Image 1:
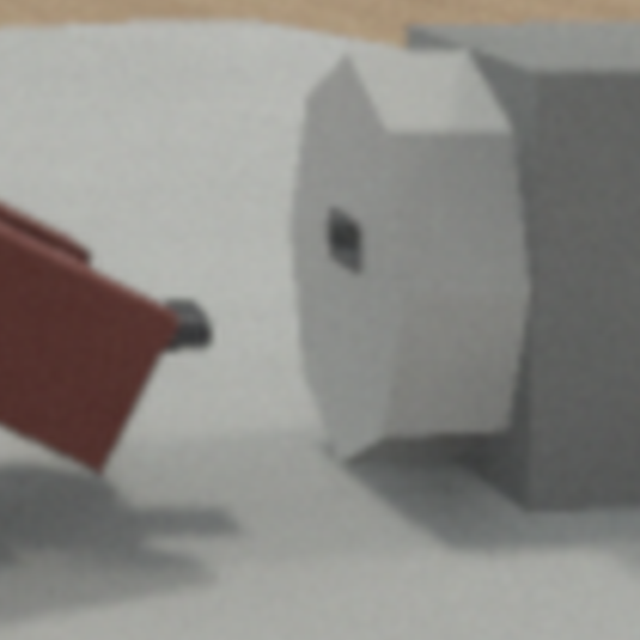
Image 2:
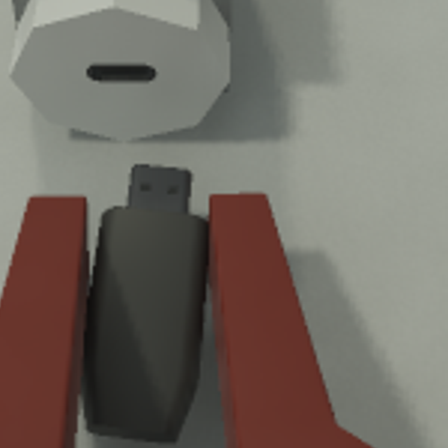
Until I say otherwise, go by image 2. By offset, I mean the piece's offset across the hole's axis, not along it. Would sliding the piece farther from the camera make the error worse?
Yes
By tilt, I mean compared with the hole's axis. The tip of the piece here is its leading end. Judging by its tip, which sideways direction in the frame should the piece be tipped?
Left
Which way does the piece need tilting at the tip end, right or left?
Left
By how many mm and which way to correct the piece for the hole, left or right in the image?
6 mm left
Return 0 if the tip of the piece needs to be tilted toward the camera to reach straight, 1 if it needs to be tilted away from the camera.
1
